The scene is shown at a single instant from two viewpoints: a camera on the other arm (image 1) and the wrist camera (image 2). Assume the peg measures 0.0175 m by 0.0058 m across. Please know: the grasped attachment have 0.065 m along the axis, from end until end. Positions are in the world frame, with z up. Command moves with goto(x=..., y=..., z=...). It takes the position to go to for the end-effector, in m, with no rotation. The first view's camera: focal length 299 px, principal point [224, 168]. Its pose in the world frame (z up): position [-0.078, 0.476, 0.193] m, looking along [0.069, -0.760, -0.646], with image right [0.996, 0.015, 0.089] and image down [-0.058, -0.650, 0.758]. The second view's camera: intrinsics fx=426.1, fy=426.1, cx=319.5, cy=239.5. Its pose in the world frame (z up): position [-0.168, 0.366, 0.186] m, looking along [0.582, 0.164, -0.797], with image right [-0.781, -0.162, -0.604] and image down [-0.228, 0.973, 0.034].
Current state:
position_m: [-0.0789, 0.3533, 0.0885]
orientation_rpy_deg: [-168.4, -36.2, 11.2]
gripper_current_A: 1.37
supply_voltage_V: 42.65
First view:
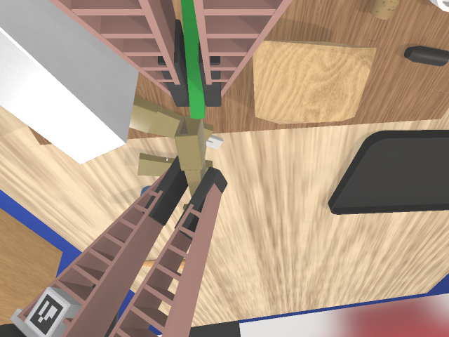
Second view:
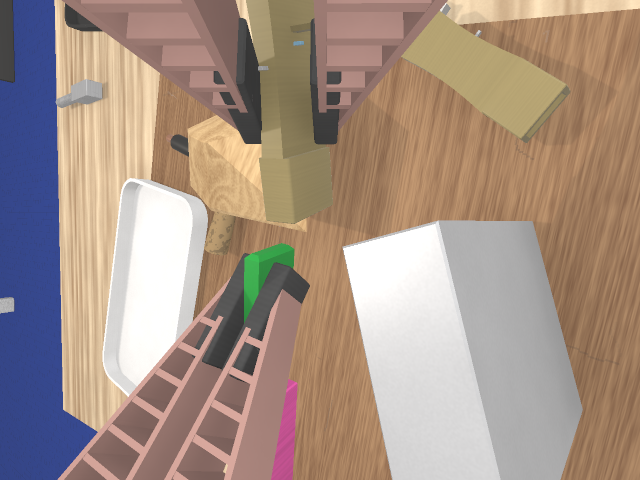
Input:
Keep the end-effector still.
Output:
goto(x=-0.0789, y=0.3533, z=0.0885)
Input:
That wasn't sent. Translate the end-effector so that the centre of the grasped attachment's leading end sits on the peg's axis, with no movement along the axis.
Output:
goto(x=-0.0735, y=0.3545, z=0.0959)
